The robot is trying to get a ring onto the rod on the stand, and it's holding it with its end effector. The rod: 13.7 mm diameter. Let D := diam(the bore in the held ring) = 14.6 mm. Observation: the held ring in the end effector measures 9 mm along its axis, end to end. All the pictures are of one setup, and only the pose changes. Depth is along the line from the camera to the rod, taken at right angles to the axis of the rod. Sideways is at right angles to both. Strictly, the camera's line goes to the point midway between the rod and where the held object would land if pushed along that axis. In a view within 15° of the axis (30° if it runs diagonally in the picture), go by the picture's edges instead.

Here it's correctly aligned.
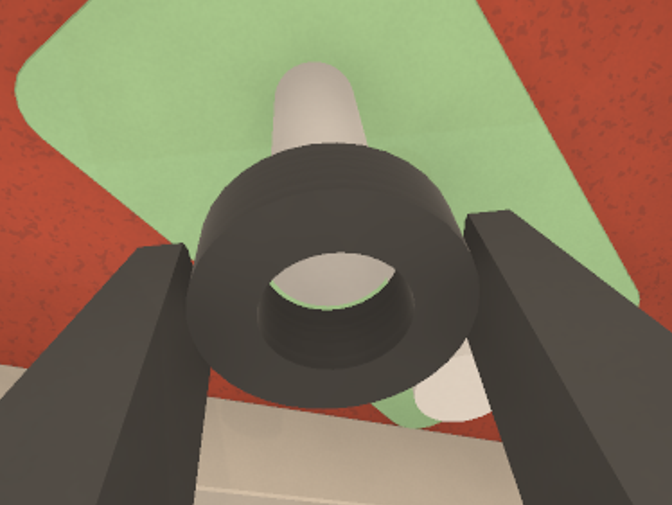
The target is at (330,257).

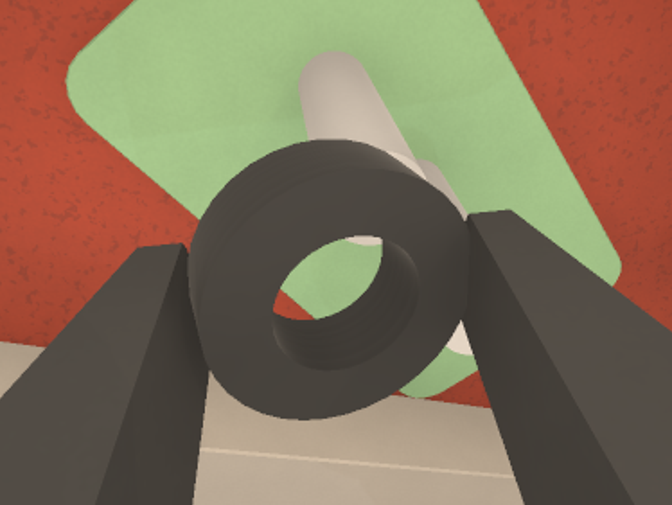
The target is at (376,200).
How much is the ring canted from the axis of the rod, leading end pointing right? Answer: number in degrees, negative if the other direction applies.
-13.9

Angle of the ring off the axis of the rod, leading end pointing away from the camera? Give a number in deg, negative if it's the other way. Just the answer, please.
2.6

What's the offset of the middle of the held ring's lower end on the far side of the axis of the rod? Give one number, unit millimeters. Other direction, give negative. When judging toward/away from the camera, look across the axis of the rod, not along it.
-2.1

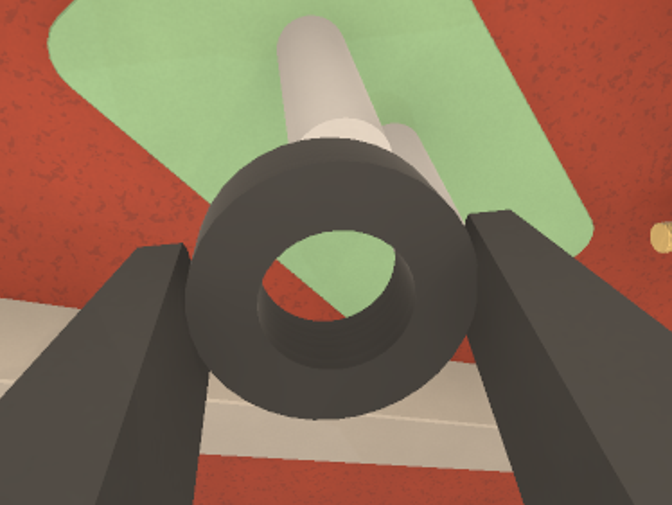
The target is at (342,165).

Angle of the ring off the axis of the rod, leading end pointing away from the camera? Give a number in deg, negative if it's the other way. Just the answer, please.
14.2

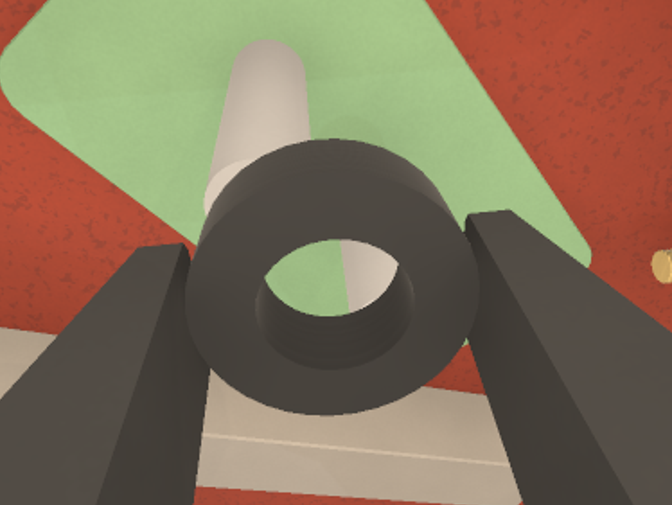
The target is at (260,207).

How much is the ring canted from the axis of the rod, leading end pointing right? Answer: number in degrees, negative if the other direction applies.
0.7

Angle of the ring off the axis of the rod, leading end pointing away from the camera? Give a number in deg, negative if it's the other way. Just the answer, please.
8.7

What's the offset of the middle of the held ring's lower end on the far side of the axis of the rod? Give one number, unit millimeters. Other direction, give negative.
-1.6

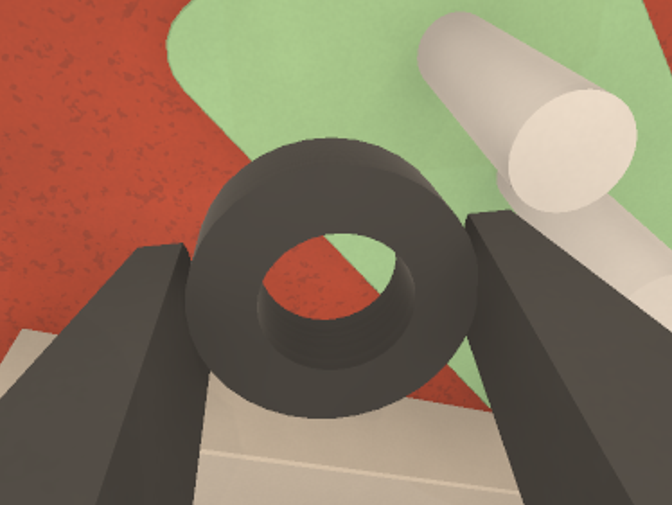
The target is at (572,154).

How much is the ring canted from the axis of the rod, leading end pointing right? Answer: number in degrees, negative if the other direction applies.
-4.6

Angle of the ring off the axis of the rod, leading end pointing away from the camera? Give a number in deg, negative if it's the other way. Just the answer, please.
4.8

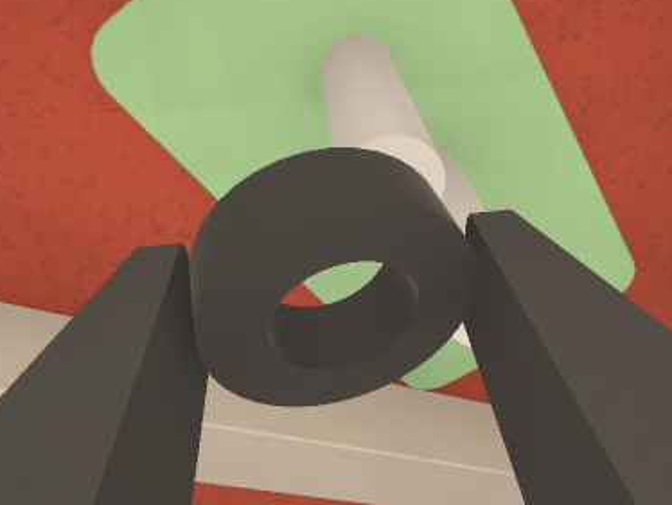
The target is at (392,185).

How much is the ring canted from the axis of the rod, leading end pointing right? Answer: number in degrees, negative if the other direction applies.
-10.1

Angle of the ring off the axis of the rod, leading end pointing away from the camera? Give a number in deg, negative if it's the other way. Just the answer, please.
-7.7

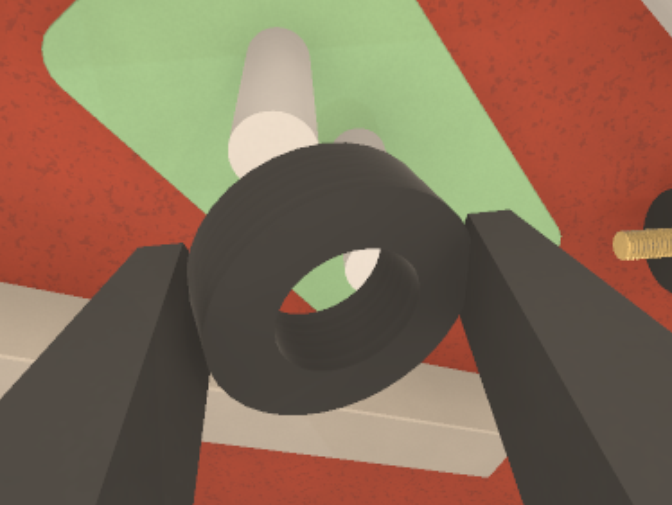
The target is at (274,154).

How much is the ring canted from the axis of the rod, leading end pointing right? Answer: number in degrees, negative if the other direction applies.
-17.5

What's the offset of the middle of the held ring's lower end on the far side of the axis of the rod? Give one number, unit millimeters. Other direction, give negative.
-2.8

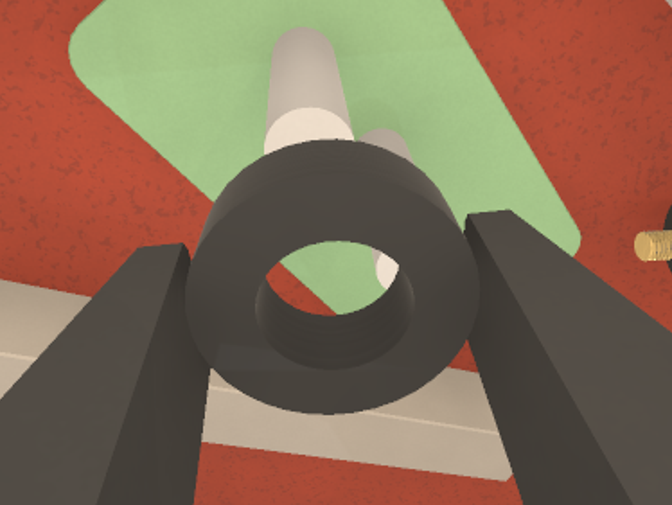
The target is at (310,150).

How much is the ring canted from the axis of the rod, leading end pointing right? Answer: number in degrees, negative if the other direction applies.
1.0

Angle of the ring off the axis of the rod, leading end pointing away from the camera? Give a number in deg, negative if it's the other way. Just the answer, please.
5.9

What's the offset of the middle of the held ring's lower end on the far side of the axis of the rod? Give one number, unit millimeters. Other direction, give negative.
-1.3
